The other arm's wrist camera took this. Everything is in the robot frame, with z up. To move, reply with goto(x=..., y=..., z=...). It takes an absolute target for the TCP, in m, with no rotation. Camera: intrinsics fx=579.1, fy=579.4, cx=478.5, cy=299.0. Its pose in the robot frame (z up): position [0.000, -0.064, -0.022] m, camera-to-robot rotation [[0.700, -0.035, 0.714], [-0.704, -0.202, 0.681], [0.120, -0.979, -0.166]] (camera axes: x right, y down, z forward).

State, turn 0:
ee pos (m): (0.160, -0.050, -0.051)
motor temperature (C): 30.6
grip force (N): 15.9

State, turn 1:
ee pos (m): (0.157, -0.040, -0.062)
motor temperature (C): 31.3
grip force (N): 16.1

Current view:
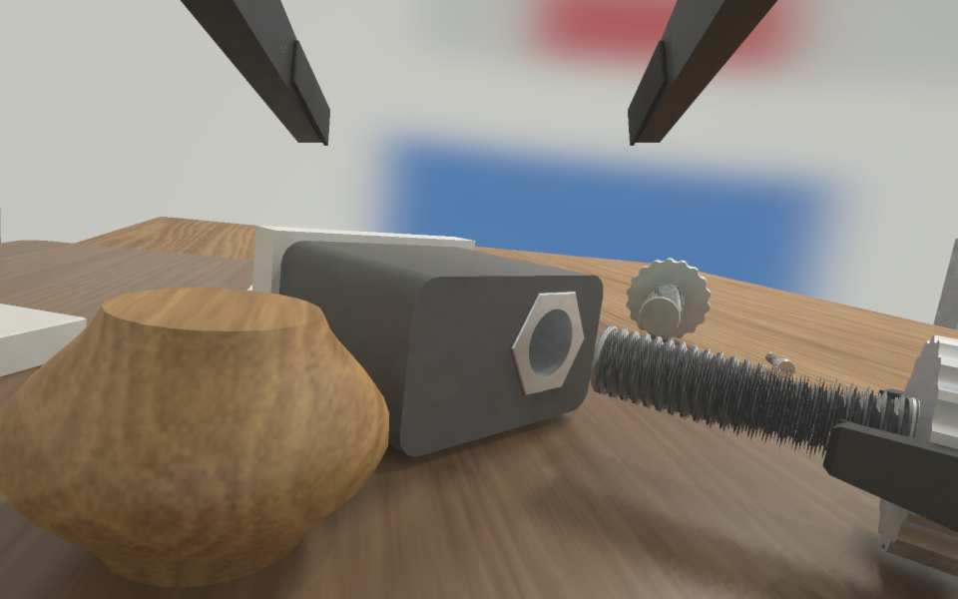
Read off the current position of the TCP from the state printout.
(0.157, -0.040, -0.062)

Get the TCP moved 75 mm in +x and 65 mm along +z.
goto(x=0.232, y=-0.040, z=0.003)

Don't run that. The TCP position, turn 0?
(0.160, -0.050, -0.051)

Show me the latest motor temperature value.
31.3 C

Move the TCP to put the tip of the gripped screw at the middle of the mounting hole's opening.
goto(x=0.157, y=-0.022, z=-0.062)
